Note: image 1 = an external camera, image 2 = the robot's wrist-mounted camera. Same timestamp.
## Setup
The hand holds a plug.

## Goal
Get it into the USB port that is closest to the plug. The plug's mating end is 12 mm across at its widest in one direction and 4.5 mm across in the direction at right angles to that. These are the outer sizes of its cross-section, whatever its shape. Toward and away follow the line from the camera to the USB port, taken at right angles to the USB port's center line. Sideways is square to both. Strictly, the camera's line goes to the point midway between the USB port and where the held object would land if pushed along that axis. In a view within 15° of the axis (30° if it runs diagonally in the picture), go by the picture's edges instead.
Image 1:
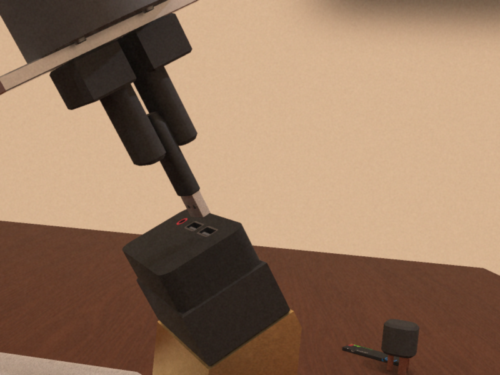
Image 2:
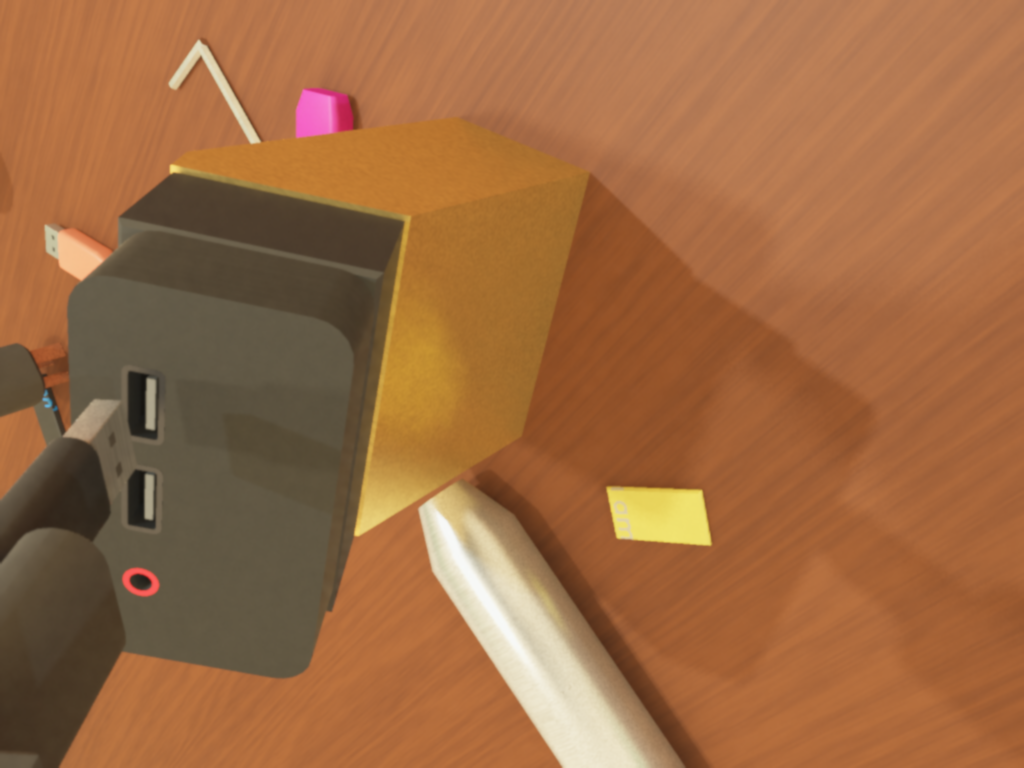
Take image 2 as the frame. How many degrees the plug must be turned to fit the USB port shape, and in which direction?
11° clockwise

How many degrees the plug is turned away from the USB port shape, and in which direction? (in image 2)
11° counterclockwise

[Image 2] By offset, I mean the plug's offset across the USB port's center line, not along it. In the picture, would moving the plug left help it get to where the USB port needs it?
No

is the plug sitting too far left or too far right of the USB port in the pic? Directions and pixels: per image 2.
too far left

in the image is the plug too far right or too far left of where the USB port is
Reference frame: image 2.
too far left
